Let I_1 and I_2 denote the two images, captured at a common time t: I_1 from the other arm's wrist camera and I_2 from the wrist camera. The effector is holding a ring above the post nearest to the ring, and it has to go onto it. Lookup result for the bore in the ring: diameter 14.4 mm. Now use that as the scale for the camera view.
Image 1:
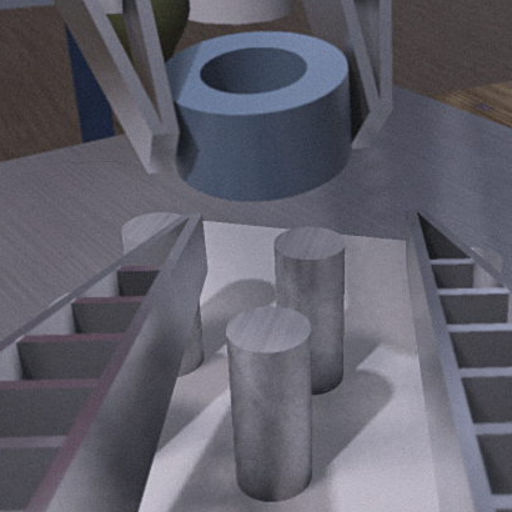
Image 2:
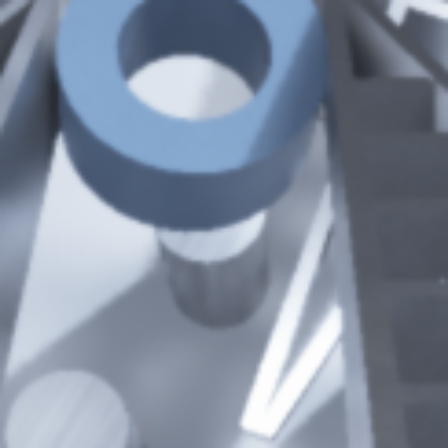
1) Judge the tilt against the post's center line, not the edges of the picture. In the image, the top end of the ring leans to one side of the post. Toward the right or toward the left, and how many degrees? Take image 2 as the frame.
Toward the right, 7.3°

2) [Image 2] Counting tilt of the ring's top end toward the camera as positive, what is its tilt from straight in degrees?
-5.9°

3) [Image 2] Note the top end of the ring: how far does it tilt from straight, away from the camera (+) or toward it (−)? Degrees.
5.9°
